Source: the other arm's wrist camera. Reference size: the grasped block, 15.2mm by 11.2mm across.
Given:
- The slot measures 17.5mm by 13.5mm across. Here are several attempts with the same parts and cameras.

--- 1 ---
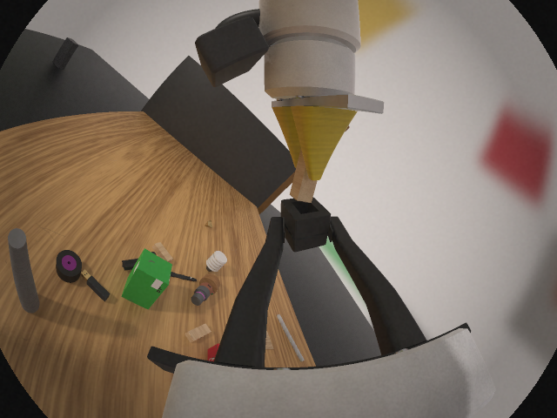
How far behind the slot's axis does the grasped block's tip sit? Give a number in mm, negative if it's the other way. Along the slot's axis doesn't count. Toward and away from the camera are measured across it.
5.9

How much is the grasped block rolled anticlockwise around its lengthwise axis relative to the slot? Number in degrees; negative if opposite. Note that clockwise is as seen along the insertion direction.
-2

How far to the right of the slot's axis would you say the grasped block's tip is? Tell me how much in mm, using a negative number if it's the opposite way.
-3.9

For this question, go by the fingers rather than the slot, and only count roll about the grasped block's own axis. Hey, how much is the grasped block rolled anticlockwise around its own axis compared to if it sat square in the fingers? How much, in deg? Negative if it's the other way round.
-3

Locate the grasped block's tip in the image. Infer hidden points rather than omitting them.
(299, 199)

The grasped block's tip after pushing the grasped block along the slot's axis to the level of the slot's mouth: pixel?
(299, 202)

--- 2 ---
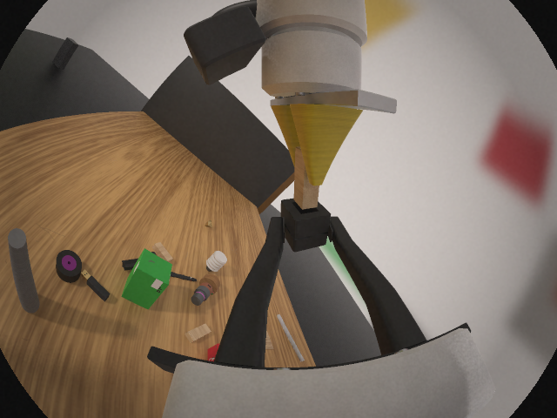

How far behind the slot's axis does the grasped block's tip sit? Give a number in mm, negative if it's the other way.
0.0

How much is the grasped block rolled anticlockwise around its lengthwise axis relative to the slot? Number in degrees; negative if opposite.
0

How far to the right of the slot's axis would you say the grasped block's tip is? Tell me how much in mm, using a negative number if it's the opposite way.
0.0

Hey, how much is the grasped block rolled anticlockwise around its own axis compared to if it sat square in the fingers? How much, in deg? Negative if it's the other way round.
0

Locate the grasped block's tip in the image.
(305, 203)

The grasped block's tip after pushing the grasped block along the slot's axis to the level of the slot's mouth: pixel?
(304, 206)

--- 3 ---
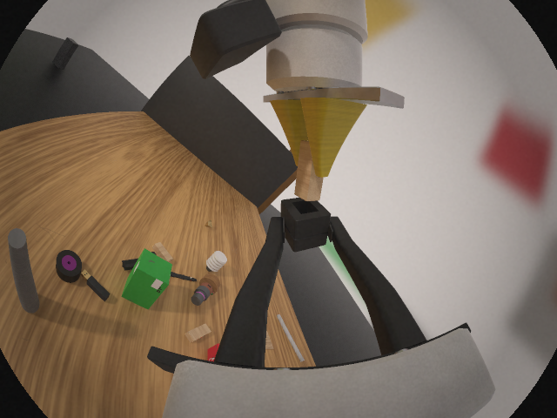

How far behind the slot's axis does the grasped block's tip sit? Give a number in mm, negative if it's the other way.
1.6

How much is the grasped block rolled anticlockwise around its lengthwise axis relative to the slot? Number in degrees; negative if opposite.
10

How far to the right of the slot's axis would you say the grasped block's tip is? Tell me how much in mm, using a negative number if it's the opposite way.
0.8

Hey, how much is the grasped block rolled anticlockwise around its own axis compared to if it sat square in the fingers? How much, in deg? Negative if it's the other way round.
0

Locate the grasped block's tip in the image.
(306, 197)

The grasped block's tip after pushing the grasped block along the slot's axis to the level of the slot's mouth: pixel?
(306, 205)

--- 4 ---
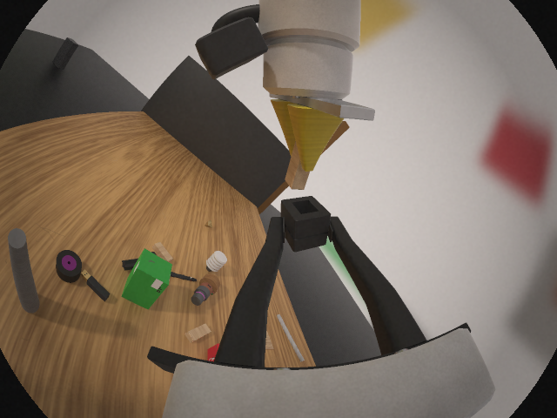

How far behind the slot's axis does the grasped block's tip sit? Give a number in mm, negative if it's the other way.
25.1

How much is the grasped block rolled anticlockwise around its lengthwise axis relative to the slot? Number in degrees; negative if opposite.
1

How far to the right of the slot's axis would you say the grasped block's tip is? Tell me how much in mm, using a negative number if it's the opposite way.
-9.0

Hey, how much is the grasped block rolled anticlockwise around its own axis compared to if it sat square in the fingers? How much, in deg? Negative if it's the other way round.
-1

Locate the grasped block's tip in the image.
(294, 185)

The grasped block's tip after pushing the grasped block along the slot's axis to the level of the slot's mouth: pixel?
(293, 191)
